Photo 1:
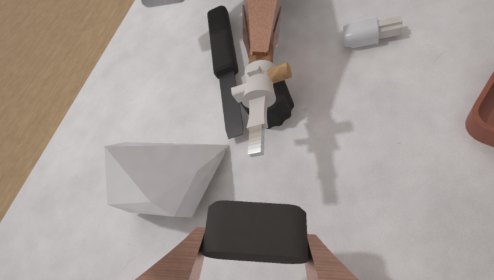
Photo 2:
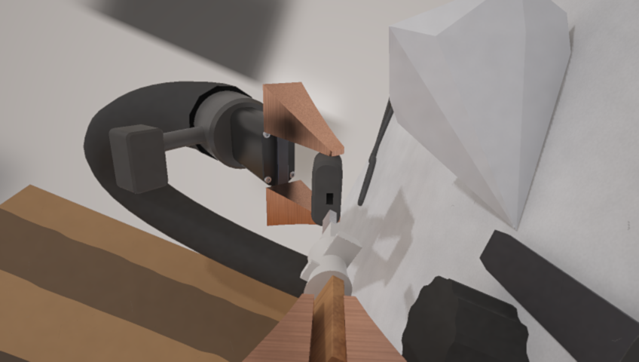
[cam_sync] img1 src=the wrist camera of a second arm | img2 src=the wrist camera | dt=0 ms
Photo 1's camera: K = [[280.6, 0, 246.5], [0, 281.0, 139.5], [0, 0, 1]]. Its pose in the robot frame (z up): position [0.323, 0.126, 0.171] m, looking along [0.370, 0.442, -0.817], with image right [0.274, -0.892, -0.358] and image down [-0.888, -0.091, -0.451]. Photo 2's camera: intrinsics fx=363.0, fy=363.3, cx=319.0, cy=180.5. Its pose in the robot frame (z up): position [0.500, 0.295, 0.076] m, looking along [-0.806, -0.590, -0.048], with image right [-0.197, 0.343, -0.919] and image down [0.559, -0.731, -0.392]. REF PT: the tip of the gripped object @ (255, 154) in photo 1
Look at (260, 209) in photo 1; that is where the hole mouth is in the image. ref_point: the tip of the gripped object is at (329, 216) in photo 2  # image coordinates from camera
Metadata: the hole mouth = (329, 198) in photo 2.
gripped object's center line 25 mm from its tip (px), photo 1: (258, 112)
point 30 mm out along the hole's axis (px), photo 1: (262, 148)
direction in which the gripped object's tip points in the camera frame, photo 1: [-0.06, 0.85, -0.53]
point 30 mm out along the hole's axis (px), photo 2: (329, 225)
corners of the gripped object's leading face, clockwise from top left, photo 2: (329, 209), (336, 212), (329, 223), (322, 219)
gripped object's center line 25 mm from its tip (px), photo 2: (329, 244)
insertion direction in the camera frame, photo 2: [0.04, -0.38, 0.92]
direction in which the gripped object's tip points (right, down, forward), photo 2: [0.04, -0.38, 0.92]
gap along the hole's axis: 26.4 mm
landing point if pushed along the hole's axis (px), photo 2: (330, 193)
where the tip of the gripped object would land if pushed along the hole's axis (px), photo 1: (252, 208)
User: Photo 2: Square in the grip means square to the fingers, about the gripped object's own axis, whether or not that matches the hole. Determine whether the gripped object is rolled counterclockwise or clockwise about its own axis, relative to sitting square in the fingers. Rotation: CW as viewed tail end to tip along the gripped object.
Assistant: clockwise
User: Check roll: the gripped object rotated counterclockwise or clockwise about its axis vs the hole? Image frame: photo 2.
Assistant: clockwise
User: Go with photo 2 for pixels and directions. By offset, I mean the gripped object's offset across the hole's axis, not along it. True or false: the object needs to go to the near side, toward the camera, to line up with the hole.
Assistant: False
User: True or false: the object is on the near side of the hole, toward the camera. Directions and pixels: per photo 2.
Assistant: True
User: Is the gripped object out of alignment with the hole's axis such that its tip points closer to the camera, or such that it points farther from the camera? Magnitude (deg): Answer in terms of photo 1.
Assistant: 0°
